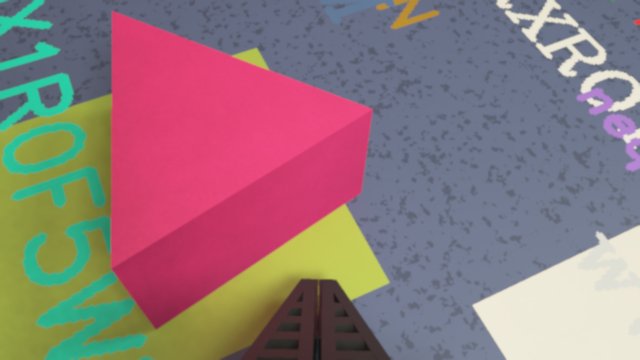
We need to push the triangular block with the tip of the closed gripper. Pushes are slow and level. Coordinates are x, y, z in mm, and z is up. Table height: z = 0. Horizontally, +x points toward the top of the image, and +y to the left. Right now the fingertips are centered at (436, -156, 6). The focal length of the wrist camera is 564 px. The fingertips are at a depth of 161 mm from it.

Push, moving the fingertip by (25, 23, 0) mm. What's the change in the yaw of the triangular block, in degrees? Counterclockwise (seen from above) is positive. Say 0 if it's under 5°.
0
